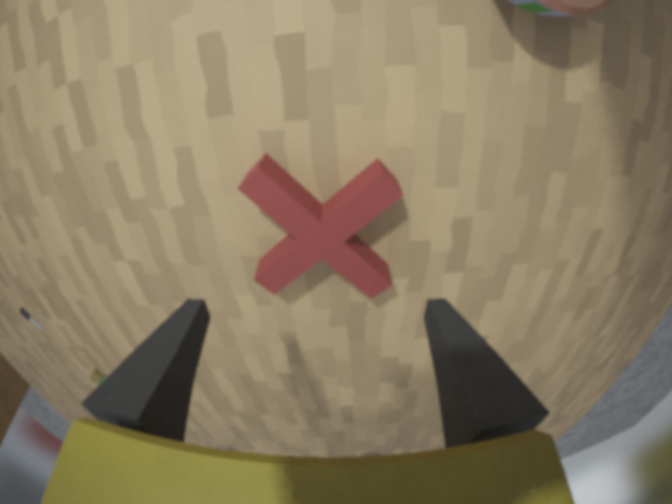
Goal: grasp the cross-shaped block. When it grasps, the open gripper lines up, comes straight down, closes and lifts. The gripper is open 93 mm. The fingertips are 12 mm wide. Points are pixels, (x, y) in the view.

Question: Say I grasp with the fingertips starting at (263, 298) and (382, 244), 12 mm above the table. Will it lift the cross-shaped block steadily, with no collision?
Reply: Yes.
